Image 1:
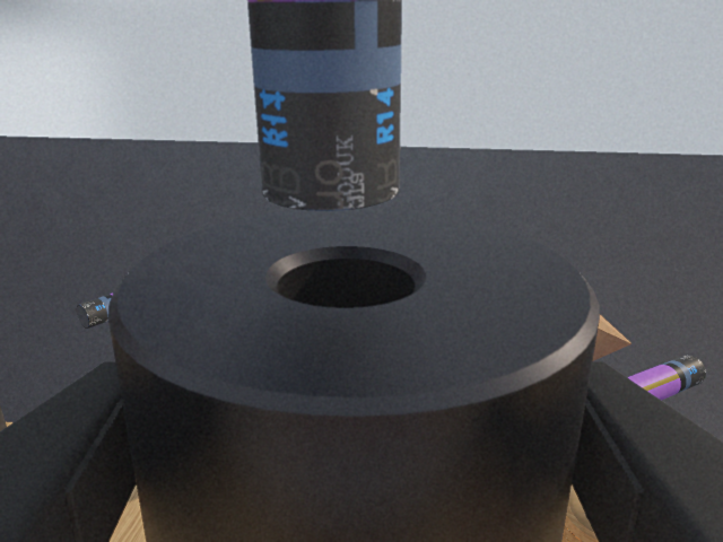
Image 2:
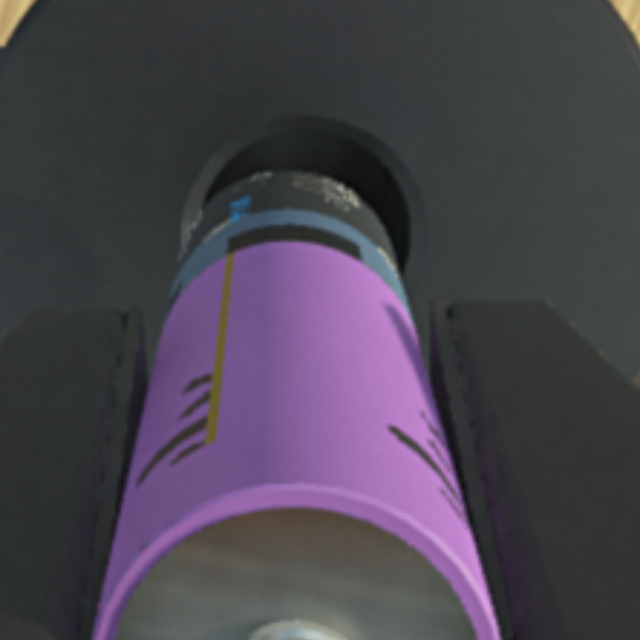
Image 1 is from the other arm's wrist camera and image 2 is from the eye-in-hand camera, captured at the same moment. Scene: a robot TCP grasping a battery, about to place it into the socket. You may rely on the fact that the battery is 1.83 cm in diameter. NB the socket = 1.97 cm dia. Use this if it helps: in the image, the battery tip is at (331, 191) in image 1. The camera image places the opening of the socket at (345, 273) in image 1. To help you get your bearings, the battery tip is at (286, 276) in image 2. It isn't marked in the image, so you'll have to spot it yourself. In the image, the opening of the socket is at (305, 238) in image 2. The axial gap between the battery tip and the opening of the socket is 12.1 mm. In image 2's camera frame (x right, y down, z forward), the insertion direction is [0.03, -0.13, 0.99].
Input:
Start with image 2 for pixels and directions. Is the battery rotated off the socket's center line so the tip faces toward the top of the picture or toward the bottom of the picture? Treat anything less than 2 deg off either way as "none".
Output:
none

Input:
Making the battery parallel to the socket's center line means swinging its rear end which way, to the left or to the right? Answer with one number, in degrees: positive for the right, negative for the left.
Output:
1

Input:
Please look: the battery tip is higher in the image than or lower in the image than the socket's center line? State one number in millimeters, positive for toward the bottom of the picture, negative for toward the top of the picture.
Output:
0.4
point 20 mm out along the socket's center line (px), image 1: (345, 131)
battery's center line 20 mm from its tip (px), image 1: (326, 31)
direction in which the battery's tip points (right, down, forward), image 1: [0.02, 0.91, 0.40]
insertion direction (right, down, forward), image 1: [0.00, 0.92, 0.39]
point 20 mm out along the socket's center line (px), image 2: (314, 298)
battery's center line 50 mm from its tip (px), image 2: (292, 536)
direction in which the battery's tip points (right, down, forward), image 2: [0.05, -0.15, 0.99]
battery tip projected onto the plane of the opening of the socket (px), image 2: (282, 241)
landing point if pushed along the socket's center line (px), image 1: (332, 275)

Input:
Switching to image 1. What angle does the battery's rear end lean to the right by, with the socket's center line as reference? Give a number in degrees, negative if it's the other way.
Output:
-1
